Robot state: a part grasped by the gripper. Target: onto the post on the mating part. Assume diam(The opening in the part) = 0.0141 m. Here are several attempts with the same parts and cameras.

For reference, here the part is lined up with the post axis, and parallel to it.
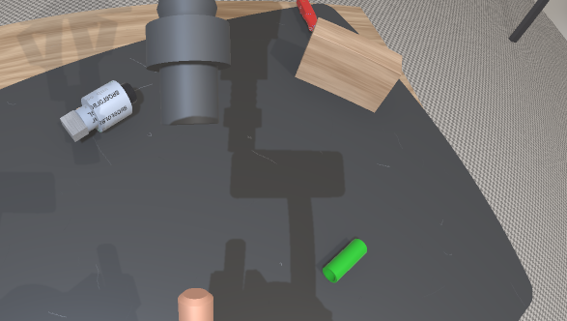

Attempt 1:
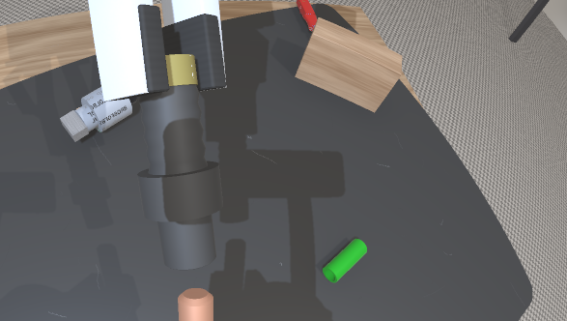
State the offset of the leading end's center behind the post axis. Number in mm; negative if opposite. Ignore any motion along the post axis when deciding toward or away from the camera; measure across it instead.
+2.5

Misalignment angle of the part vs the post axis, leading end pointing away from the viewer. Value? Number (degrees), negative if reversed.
+1.7

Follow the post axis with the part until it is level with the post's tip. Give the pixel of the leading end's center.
(191,290)

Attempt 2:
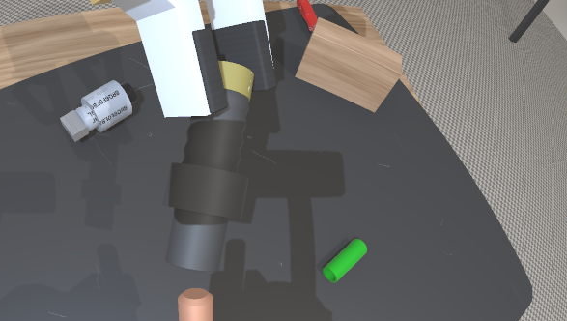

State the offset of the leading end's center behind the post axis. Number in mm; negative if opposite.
-2.7

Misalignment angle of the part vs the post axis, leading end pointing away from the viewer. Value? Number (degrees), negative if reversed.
-12.4

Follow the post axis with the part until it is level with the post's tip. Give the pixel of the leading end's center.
(193,296)

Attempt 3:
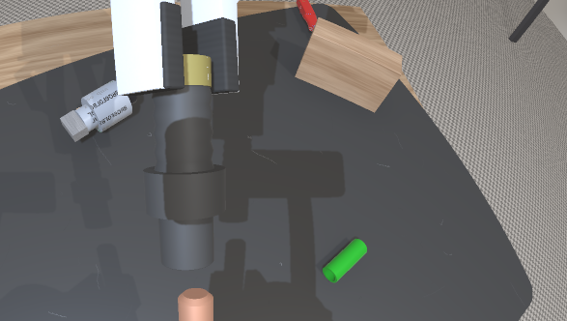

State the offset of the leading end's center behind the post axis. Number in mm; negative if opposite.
+1.7

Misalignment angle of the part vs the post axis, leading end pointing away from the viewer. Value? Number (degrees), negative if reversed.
0.0

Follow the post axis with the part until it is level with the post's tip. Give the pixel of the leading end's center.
(188,291)

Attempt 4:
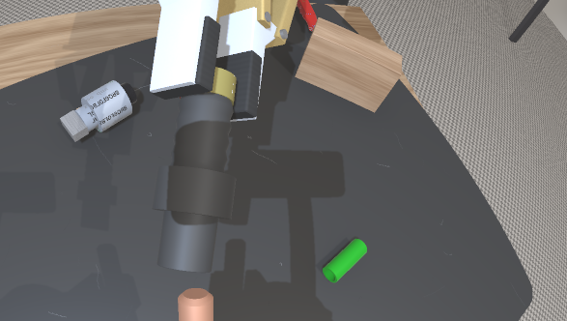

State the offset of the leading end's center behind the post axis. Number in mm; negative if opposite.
-3.2

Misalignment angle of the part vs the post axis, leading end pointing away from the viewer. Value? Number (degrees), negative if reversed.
-16.3

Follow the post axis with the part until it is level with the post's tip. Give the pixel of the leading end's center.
(185,297)

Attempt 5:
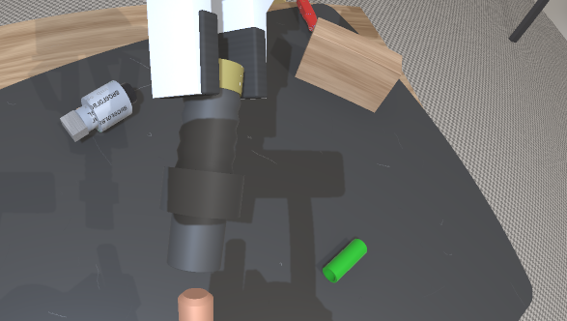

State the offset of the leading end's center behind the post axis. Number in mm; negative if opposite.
-1.7

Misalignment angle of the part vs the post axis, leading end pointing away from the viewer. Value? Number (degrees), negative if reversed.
-7.7

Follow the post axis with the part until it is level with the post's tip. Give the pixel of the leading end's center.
(194,295)

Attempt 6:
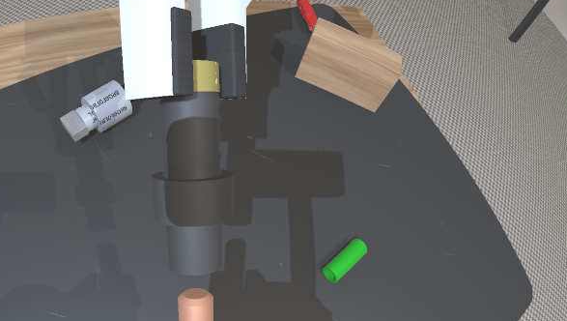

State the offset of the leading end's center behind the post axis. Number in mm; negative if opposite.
+1.5

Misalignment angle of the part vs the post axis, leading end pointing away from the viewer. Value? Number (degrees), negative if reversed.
+0.4

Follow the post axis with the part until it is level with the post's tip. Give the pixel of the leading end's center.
(196,291)

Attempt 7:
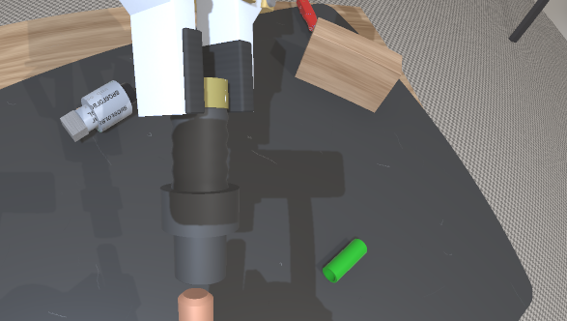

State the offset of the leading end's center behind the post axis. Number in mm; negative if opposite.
+4.2

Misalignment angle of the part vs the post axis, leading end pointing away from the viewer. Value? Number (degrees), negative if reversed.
-1.3

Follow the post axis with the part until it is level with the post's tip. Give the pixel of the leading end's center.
(200,288)
